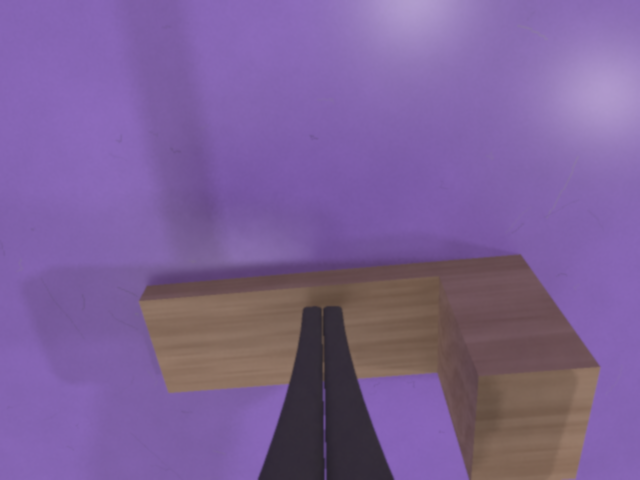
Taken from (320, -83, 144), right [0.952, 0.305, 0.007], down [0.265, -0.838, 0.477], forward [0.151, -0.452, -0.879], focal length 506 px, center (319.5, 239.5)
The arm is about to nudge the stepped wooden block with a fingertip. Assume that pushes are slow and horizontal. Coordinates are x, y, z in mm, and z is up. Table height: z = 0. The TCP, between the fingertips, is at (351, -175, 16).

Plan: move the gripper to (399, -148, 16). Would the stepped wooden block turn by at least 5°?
Yes.

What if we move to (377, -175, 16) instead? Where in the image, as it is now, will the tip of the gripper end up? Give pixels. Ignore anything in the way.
(399, 336)

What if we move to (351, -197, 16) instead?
(302, 366)

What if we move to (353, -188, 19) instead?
(314, 354)

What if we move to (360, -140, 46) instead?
(404, 287)
